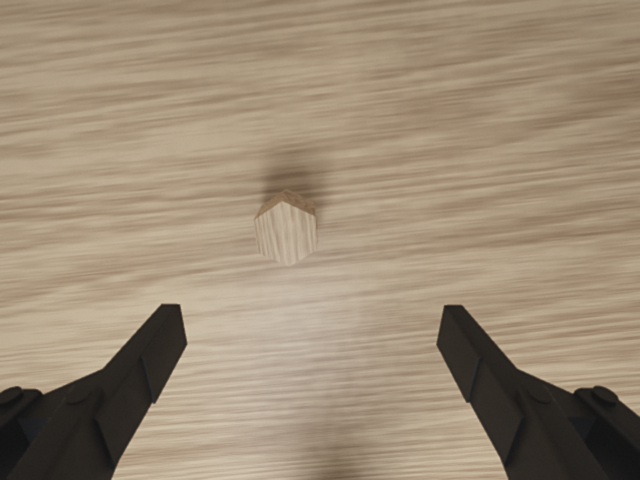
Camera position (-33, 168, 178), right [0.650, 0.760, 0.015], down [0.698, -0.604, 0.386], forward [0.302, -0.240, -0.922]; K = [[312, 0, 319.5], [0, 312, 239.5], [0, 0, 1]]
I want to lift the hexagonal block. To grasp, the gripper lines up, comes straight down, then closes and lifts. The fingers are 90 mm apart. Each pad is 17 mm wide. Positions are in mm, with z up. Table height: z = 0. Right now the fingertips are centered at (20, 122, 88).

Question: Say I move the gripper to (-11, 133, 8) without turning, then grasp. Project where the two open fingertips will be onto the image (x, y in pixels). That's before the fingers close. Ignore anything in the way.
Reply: (209, 186) and (373, 188)

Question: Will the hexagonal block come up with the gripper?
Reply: No.

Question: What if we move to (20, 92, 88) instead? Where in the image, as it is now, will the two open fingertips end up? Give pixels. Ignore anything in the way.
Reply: (131, 367) and (372, 367)

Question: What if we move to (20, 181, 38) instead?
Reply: (313, 183) and (509, 185)

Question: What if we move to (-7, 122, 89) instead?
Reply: (116, 274) and (396, 275)

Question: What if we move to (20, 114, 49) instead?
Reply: (205, 280) and (395, 282)
